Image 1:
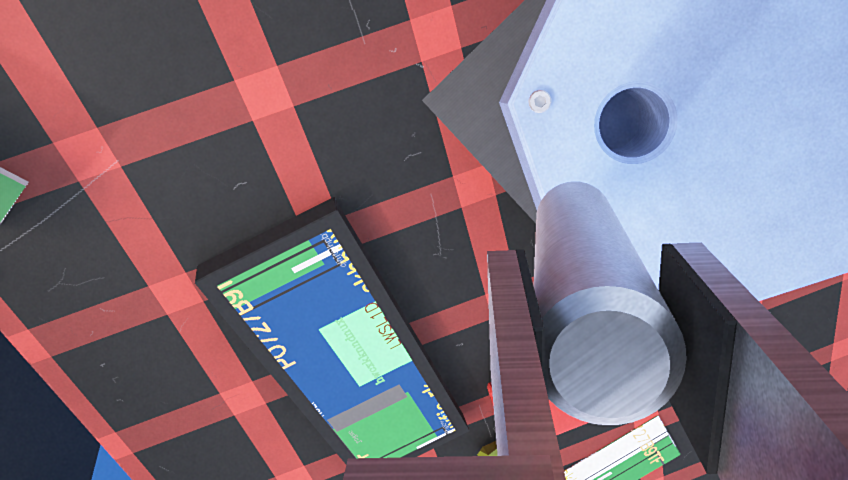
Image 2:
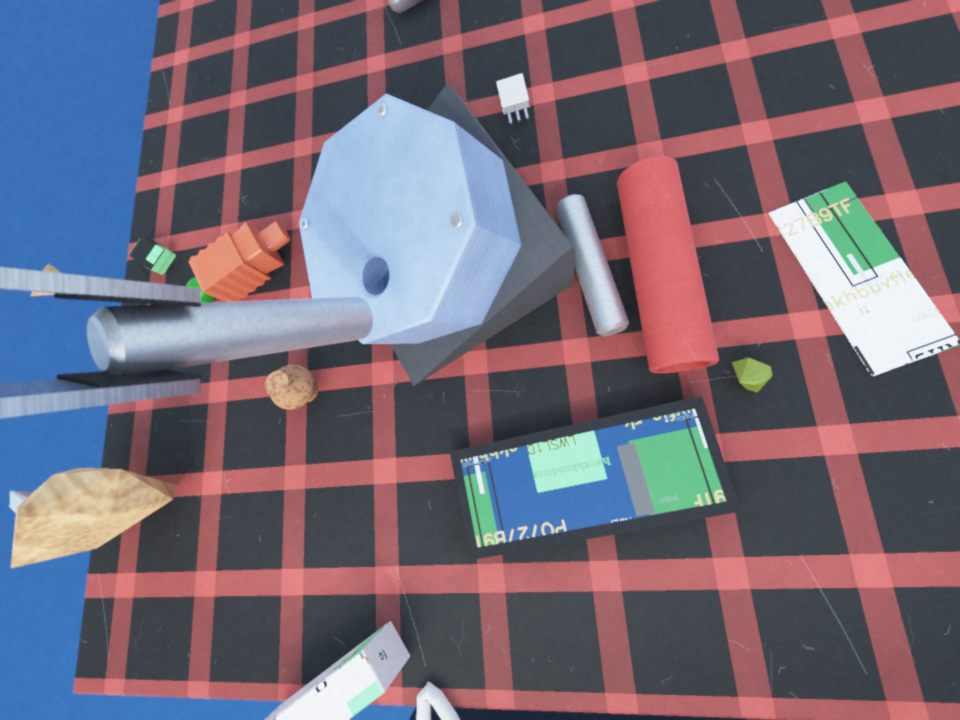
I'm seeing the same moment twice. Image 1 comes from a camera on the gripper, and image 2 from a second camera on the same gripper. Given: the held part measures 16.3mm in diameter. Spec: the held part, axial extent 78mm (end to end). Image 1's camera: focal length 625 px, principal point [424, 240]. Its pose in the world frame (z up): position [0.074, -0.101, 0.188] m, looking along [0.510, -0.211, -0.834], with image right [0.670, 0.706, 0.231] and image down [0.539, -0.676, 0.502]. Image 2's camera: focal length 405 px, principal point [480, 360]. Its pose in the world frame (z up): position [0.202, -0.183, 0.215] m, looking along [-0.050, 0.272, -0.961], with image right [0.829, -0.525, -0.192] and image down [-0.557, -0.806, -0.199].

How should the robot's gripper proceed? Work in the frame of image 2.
Tilt the held part's rear end 7° up in the image, pivoting on its leading end. Shift the held part 17.9 mm up in the image and 20.0 mm farther from the camera. Then push it straight in.
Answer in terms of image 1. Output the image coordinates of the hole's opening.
[635, 123]
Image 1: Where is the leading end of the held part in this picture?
[573, 216]
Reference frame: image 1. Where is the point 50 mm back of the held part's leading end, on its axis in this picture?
[589, 284]
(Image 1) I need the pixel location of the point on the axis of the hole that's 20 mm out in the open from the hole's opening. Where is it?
[660, 127]
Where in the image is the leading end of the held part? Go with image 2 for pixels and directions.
[361, 317]
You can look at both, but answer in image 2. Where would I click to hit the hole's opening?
[373, 275]
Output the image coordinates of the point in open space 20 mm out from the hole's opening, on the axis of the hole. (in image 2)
[336, 269]
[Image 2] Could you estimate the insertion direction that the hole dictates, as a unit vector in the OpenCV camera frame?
[0.53, -0.04, 0.85]
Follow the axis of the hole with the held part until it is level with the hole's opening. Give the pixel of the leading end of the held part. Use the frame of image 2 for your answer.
[401, 320]
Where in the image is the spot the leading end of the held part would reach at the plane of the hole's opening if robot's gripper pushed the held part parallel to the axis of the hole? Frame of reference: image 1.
[558, 200]
